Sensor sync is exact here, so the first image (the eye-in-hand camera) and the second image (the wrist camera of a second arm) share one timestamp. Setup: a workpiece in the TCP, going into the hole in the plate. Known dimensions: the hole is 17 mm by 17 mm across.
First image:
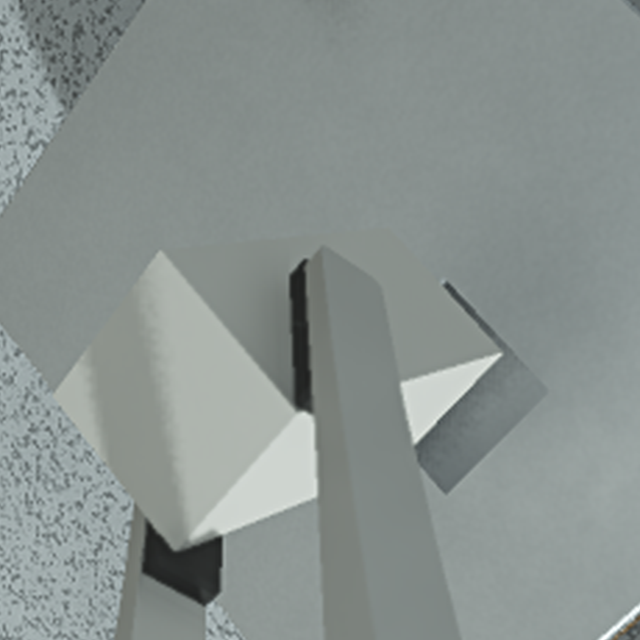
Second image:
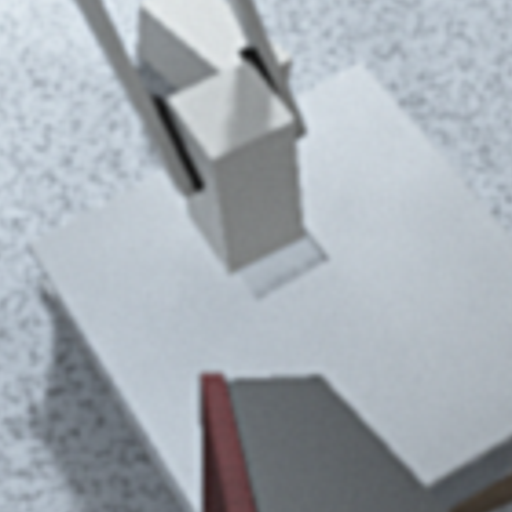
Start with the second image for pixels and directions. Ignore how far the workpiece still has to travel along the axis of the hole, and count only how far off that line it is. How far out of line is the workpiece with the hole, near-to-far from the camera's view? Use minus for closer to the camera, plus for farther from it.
-4.2 mm

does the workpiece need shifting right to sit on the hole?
yes

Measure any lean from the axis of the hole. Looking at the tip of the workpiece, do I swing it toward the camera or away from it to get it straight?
Away

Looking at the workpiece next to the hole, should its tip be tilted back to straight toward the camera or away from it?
Its tip should be tilted back away from the camera.

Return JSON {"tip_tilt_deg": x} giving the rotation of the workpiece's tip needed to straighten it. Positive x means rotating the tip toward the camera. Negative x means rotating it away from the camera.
{"tip_tilt_deg": -2}

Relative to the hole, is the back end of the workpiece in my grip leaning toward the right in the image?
Yes

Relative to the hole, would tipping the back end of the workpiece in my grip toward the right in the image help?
No
